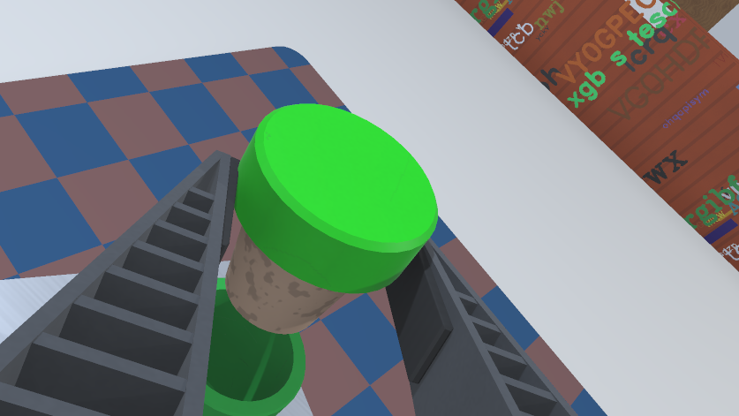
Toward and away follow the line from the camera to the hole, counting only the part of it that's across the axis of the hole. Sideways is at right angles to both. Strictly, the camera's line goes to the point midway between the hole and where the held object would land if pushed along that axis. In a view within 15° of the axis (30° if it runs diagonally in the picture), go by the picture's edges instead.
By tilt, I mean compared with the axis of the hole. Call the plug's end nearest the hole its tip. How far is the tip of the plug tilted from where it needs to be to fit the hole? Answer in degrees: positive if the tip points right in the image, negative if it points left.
+6°
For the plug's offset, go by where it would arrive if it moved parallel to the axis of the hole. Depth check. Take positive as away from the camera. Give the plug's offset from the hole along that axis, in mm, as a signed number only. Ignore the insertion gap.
+4
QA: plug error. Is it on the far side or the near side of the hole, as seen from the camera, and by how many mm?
Far side, 4 mm
